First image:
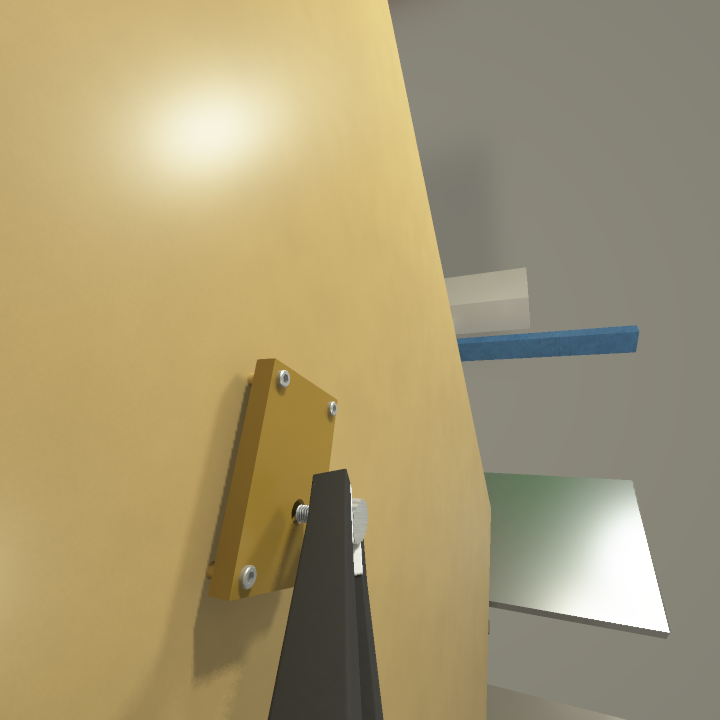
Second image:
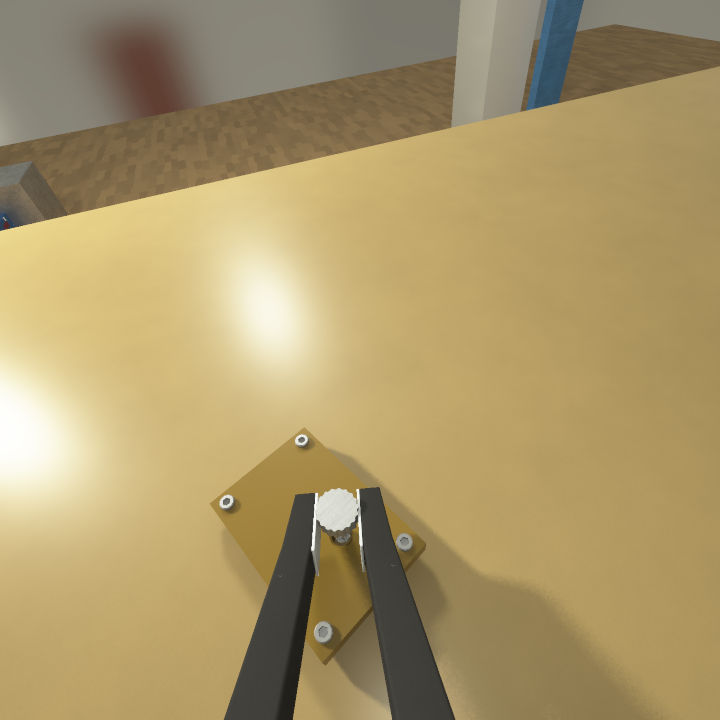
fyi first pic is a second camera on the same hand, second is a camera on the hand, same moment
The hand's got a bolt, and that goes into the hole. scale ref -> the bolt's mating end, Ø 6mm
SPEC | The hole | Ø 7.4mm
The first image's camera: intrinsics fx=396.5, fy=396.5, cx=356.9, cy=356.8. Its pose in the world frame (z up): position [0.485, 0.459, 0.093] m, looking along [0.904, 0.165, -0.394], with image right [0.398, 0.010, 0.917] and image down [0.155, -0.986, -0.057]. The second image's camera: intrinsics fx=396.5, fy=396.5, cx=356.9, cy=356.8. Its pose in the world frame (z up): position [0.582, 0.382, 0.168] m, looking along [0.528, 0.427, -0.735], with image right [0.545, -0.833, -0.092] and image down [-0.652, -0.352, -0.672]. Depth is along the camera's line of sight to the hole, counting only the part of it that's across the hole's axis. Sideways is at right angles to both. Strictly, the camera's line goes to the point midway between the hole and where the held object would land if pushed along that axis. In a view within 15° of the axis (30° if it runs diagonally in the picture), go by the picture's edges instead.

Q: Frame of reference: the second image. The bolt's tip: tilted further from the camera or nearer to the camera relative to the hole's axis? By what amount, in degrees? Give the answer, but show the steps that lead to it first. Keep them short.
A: If it were straight, the bolt would be seen about 20° from end-on
It's seen about 20° from end-on
Its tail end leans 20 - 20 = 0°
=> 0°
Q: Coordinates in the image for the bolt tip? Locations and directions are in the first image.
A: (299, 513)
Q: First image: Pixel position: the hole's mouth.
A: (298, 512)
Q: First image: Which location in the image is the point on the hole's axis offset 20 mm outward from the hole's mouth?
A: (348, 517)
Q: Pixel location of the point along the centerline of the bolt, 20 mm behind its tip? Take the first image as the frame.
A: (350, 520)
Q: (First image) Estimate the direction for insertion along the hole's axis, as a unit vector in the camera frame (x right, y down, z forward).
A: [-0.92, 0.06, 0.39]
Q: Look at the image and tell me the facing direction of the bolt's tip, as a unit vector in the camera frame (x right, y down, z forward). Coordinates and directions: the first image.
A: [-0.93, 0.03, 0.37]
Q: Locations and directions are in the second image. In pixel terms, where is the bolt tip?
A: (342, 534)
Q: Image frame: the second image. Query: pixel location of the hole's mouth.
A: (341, 535)
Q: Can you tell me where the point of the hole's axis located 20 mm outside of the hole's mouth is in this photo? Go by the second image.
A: (334, 514)
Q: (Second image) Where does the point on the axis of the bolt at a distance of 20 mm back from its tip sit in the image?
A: (337, 513)
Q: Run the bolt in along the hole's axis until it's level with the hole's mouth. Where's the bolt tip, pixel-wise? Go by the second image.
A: (342, 534)
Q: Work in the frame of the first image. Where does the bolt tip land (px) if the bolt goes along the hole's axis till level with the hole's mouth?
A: (298, 513)
